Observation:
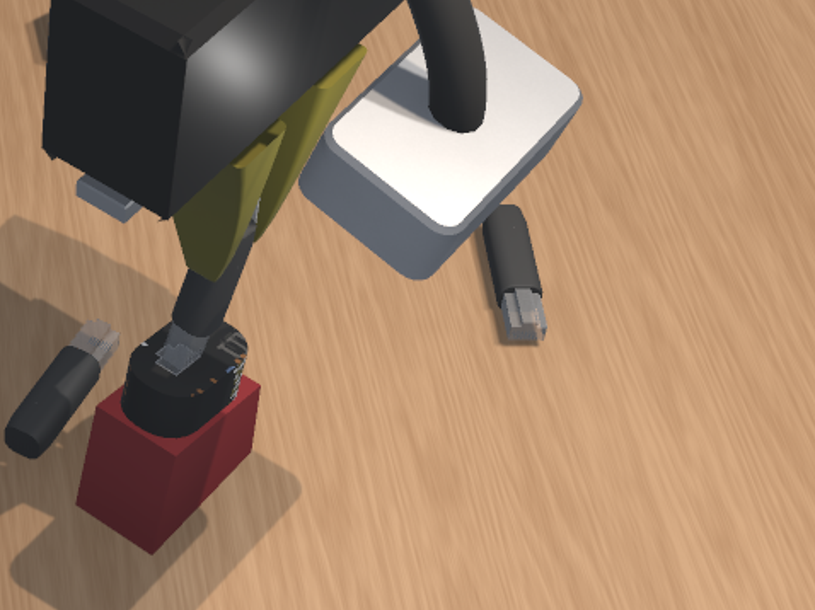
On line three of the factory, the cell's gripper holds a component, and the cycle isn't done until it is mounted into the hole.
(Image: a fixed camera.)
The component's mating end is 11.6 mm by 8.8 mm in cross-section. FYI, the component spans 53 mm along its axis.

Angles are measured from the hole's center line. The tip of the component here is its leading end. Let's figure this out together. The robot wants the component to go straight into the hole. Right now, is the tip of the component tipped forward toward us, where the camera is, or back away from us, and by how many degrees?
Back away from us, 2.9 degrees.
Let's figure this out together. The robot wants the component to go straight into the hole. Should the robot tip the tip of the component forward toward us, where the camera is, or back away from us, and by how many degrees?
Forward toward us, 2.9 degrees.
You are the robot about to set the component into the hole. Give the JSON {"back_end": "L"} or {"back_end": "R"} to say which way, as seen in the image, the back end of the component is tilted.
{"back_end": "R"}
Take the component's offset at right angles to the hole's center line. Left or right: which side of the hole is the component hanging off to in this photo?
right
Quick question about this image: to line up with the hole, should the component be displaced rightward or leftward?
It should be displaced leftward.
